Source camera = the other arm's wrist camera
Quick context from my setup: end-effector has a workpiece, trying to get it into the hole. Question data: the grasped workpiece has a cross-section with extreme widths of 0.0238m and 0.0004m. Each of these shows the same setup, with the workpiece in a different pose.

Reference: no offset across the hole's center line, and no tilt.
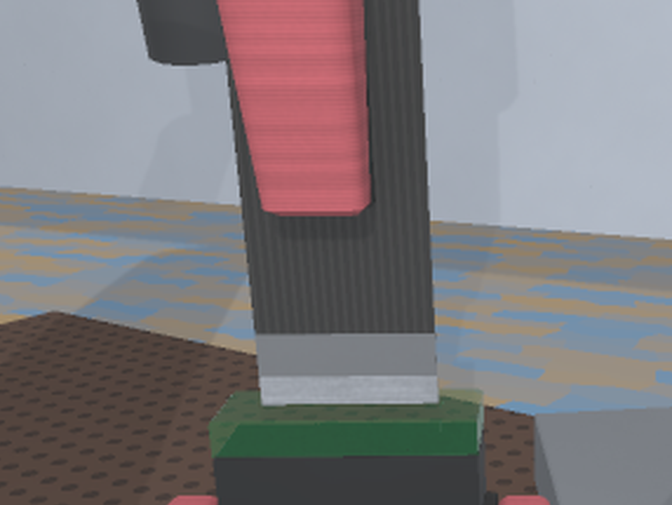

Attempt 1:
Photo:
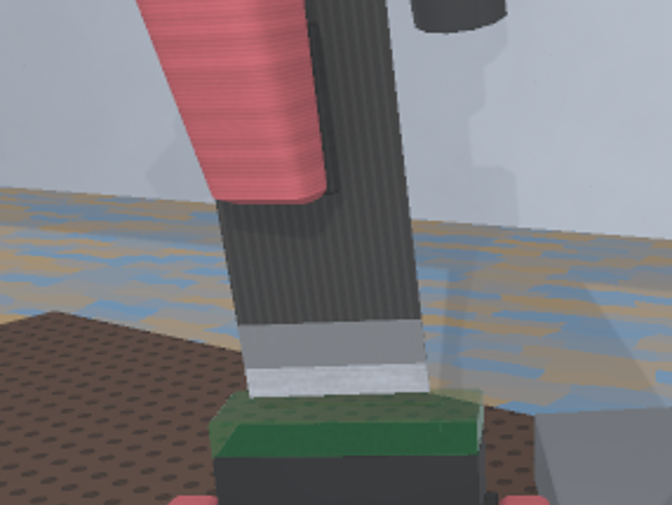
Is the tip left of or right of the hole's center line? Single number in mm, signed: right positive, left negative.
-1

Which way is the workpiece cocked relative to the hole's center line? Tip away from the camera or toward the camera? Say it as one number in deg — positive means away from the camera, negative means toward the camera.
1

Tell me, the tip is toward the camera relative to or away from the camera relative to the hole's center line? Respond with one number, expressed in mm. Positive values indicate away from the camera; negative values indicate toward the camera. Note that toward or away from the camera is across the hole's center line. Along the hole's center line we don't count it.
-4

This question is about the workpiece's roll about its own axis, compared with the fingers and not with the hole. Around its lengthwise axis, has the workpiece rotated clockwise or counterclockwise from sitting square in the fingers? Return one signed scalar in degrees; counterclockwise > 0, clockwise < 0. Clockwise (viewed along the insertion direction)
13

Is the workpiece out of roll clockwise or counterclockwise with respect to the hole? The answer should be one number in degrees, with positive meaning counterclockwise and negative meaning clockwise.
-3

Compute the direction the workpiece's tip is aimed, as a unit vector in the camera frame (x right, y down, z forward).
[0.05, 0.94, 0.35]
